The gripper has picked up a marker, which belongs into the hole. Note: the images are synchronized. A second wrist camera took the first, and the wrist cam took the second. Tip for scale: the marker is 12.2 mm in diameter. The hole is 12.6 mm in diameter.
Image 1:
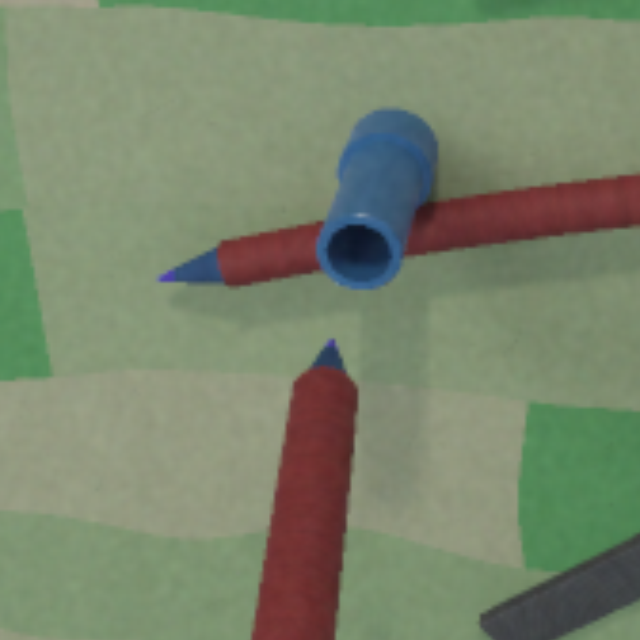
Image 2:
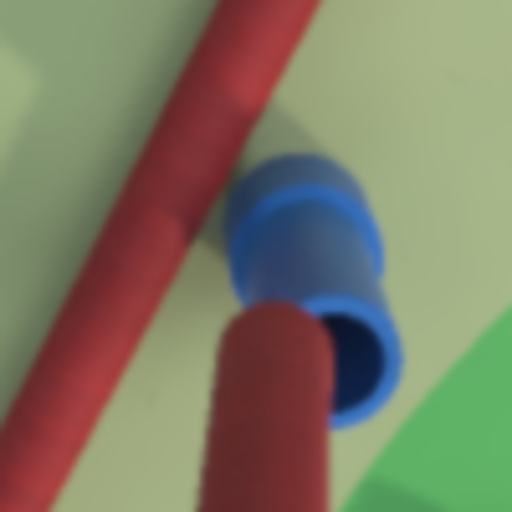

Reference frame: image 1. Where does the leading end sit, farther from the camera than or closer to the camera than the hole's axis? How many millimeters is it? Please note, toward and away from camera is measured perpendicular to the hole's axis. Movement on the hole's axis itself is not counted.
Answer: 14.0 mm farther
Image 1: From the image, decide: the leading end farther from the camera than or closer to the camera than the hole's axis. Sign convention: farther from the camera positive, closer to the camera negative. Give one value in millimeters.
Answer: 14.0
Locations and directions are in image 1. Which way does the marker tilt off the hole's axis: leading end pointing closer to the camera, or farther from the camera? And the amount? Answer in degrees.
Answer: 1° closer
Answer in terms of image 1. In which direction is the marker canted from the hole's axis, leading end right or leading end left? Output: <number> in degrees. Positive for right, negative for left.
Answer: -6
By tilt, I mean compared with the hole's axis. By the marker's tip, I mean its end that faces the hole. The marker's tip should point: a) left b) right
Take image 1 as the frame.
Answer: b
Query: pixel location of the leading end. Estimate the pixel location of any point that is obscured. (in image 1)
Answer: (331, 341)
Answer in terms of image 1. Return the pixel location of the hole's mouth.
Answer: (358, 253)
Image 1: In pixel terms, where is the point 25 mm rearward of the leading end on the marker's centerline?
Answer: (322, 415)
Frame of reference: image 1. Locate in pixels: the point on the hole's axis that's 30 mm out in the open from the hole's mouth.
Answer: (335, 326)
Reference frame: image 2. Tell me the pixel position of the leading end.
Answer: (278, 297)
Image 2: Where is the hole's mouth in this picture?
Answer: (333, 363)
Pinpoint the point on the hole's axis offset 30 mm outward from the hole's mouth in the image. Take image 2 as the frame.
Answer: (357, 455)
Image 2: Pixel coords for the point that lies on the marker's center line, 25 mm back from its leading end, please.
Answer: (272, 380)
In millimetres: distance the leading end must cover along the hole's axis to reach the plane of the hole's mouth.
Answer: 12.0 mm
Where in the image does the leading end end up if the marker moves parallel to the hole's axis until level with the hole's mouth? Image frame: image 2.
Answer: (271, 265)
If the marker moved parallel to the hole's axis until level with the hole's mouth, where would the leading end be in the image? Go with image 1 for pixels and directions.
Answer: (341, 312)
